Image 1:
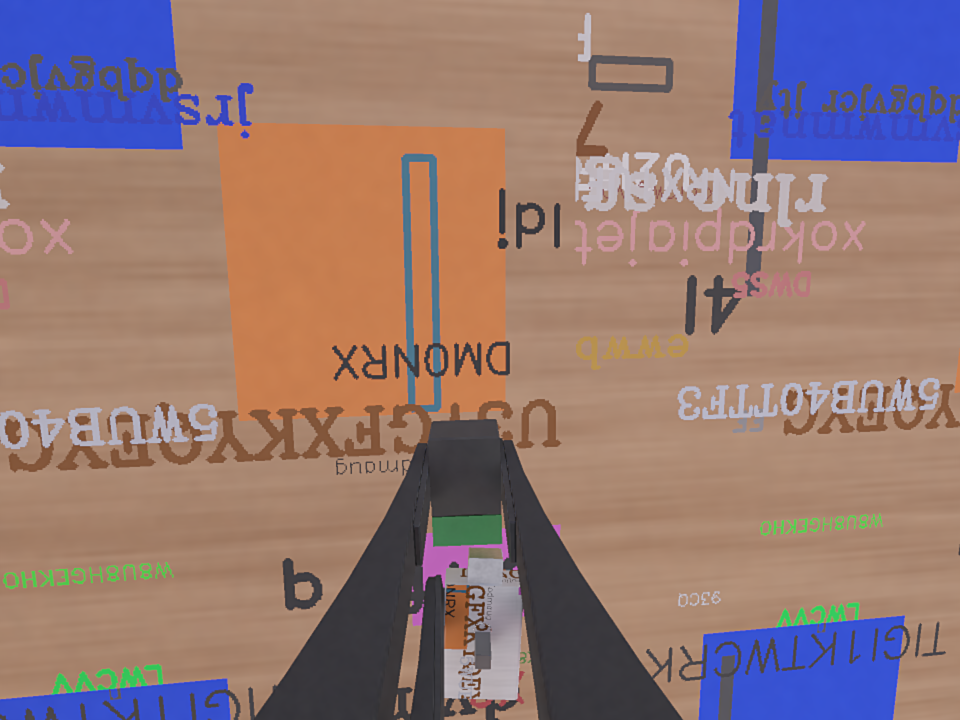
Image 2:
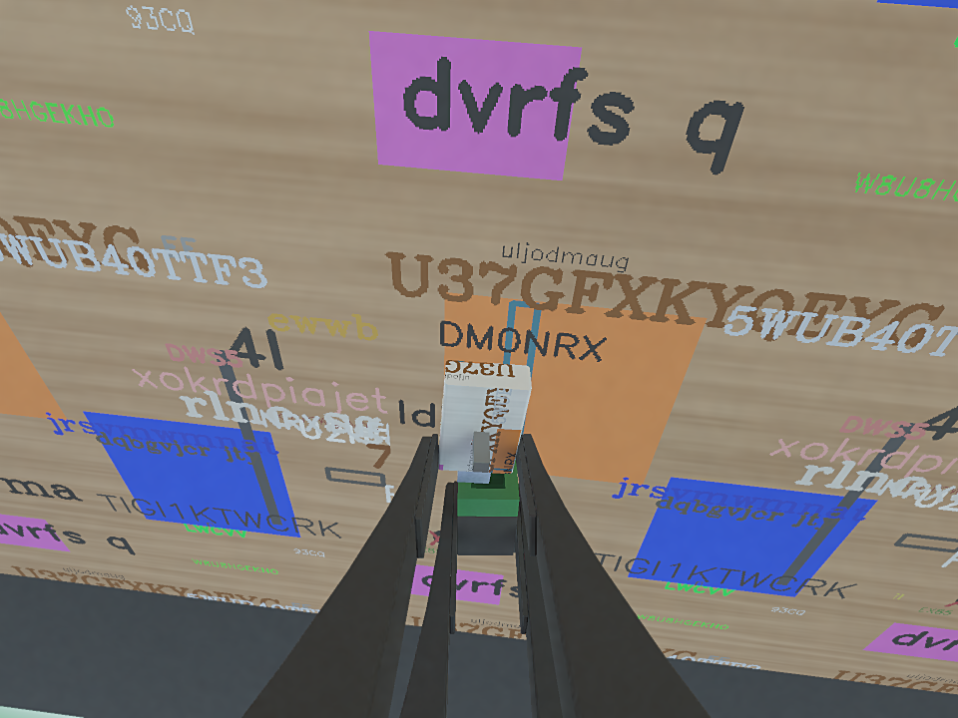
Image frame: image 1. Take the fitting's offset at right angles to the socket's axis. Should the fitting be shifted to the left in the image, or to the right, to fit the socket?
It should be shifted to the left.
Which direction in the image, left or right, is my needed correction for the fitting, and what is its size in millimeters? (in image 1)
Left, 3.8 mm
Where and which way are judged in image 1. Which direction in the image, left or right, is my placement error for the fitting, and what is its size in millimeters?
Right, 3.8 mm
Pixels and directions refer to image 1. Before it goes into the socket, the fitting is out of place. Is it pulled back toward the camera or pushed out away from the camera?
Pulled back
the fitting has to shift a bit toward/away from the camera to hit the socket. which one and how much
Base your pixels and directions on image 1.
away, 2.1 mm
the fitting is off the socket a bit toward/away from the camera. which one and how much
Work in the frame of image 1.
toward, 2.1 mm
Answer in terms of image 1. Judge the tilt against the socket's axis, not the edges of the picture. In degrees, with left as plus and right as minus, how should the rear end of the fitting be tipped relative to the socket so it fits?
-4°
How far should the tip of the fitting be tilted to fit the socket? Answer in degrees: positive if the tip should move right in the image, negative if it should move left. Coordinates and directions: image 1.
-4°
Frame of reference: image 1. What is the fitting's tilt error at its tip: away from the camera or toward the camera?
The tip is off by 3° away from the camera.
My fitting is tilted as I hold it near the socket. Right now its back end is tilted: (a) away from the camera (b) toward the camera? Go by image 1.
b
